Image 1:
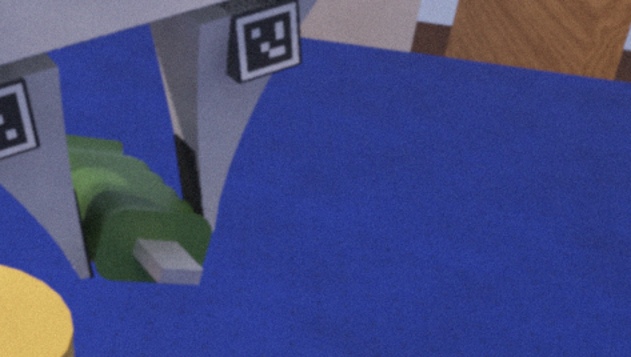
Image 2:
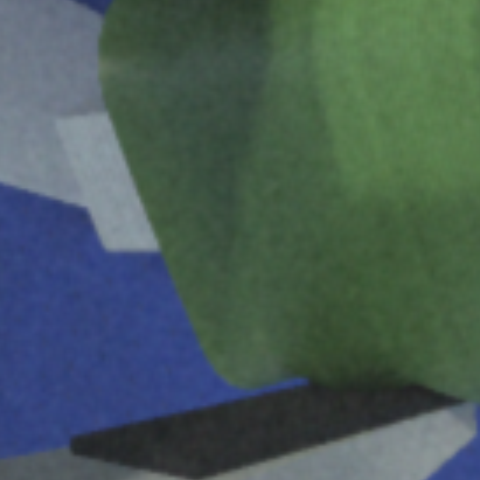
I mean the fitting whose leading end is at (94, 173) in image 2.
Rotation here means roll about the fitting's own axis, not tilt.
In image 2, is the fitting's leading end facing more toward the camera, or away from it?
Away

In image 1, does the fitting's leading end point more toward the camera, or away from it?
Toward

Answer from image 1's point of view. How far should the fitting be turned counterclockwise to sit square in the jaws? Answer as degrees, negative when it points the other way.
26
